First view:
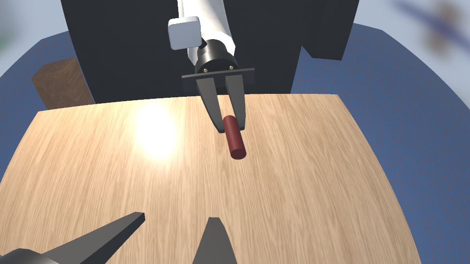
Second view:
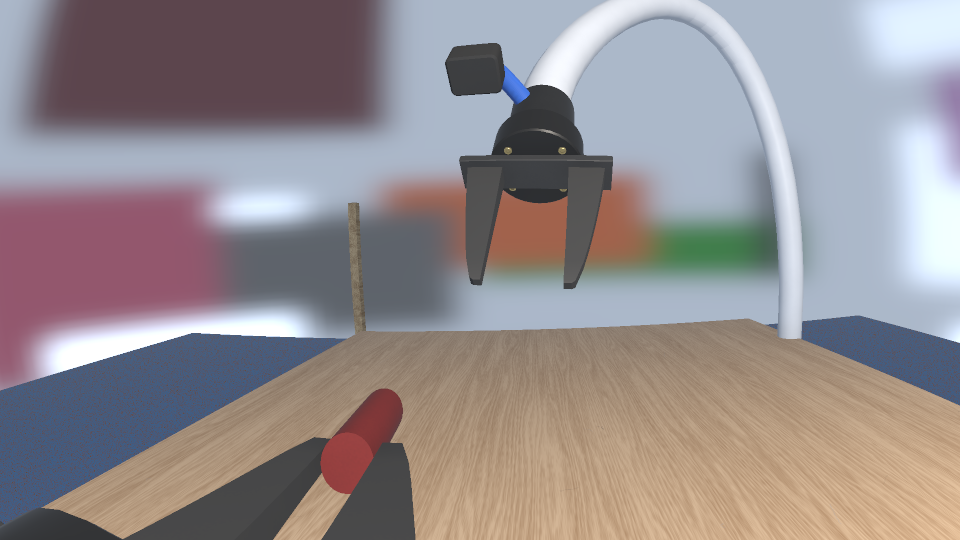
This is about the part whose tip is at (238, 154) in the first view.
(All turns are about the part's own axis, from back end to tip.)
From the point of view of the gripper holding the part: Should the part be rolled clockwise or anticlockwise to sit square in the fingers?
Anticlockwise
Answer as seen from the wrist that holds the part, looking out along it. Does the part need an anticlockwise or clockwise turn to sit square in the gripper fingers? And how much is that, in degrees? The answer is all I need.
21° anticlockwise
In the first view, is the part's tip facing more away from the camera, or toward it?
Toward
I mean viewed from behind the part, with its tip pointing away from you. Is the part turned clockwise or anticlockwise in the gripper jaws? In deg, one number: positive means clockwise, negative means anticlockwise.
21
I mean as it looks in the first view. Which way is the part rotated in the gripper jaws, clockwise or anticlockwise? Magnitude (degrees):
21° anticlockwise
